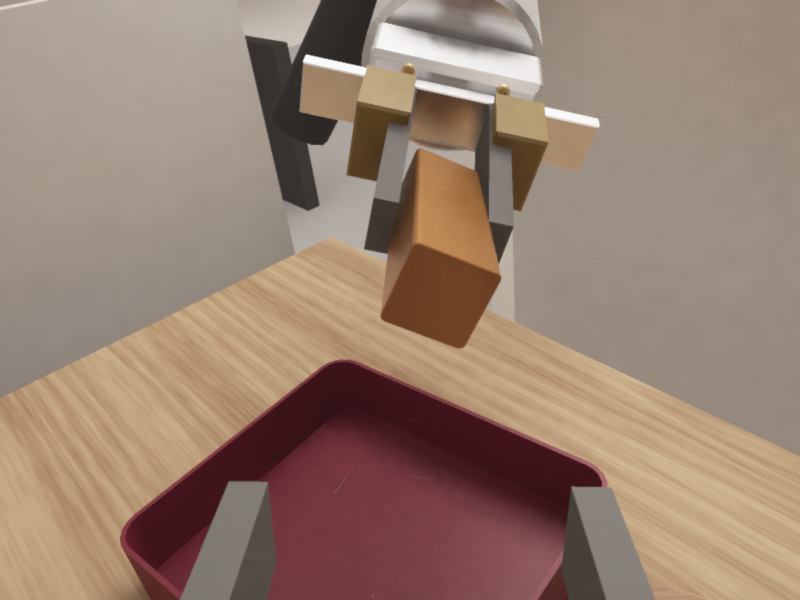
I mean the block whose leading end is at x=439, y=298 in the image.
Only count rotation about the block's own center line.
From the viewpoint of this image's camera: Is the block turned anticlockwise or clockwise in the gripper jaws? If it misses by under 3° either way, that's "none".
Clockwise
